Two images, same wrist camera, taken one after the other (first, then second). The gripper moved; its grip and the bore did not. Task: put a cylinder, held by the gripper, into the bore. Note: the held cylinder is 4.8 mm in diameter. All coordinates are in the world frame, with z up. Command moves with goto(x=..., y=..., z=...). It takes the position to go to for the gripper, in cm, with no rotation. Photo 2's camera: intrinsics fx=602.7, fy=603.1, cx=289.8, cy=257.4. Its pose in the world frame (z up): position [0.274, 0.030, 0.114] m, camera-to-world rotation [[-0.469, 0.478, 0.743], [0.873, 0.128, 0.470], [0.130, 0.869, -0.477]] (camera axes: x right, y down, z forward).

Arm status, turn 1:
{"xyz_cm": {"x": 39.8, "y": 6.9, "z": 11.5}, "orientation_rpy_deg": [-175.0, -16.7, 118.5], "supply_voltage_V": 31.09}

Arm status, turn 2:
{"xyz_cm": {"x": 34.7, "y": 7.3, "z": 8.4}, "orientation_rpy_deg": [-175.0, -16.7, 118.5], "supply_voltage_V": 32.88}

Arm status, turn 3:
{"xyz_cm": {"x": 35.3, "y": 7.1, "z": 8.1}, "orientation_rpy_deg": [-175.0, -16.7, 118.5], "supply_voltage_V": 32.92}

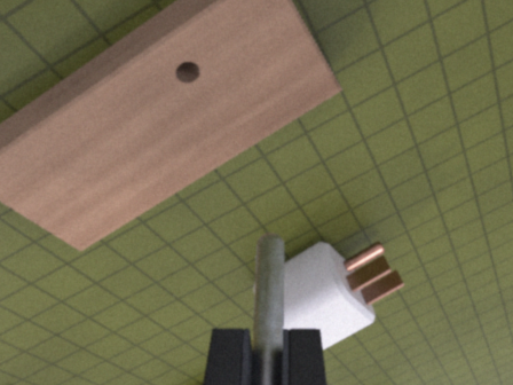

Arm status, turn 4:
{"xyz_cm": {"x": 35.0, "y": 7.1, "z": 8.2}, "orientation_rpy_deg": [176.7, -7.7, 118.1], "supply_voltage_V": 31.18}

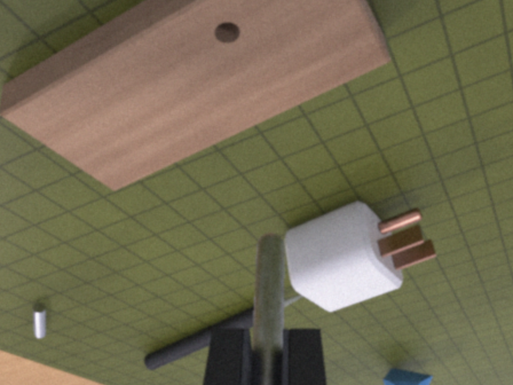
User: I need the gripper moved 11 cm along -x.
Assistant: goto(x=24.0, y=7.1, z=8.2)

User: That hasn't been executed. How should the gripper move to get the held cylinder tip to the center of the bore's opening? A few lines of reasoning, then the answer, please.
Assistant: Now at {"x": 35.0, "y": 7.1, "z": 8.2}
Move by {"x": 0.2, "y": -0.3, "z": -5.1}
x: 35.0 + 0.2 = 35.2
y: 7.1 - 0.3 = 6.8
z: 8.2 - 5.1 = 3.1
So: goto(x=35.2, y=6.8, z=3.1)
